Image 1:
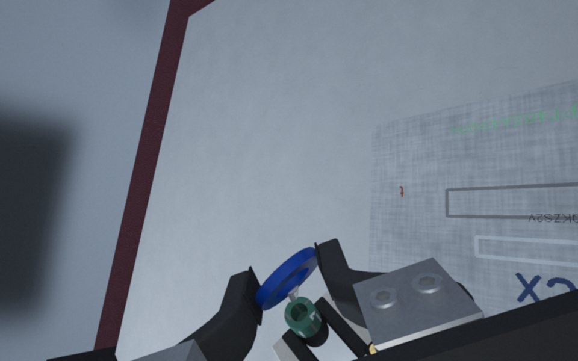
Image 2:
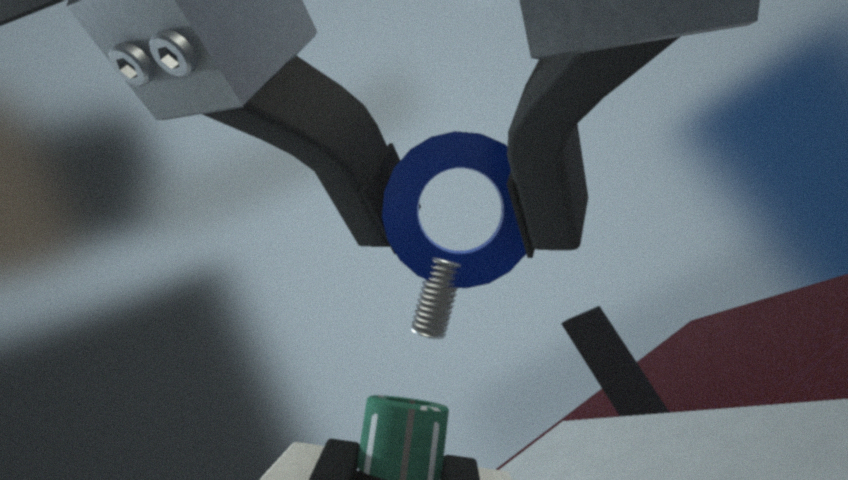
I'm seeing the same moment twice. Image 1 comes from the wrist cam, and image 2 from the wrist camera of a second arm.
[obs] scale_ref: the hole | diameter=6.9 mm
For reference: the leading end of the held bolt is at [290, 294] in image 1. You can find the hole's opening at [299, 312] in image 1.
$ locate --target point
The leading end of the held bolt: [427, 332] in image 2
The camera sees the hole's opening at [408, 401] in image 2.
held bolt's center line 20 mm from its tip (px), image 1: [289, 278]

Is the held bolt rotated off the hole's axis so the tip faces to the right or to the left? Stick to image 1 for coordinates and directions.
left

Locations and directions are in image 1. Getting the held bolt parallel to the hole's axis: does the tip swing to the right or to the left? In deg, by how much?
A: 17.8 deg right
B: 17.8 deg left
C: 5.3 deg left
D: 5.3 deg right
A

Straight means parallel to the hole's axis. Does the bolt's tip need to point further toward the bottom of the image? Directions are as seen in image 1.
Yes
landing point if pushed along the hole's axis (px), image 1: [298, 305]
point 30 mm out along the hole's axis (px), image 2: [433, 211]
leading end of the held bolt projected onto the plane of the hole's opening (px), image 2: [418, 401]
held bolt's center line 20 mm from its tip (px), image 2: [459, 211]

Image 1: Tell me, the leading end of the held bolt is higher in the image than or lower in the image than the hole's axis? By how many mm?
higher, 2.7 mm

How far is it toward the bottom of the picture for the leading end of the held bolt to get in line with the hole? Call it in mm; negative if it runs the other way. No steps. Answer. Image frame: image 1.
2.7
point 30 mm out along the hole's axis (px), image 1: [270, 277]

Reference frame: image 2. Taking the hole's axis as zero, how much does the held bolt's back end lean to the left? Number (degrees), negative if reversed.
-7.3

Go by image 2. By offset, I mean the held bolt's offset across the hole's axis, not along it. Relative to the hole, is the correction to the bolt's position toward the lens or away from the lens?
Toward the lens

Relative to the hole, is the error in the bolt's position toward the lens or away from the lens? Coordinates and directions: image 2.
Away from the lens

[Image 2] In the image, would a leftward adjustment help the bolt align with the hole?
Yes

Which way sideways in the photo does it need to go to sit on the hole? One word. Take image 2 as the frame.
left
